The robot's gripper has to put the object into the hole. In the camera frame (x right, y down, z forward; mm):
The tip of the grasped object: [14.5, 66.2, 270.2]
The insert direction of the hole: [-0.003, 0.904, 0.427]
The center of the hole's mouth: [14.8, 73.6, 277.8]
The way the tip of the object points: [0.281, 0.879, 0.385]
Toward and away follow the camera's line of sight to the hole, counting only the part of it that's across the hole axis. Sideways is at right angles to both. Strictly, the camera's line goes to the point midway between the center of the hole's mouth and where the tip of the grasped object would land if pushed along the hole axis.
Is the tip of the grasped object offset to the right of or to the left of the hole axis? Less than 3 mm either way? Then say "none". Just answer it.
none
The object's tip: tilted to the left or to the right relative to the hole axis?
right
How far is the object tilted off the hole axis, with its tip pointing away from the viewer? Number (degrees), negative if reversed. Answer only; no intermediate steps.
0
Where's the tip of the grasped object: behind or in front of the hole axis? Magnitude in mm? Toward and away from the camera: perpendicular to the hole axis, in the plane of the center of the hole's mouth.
3.7 mm in front
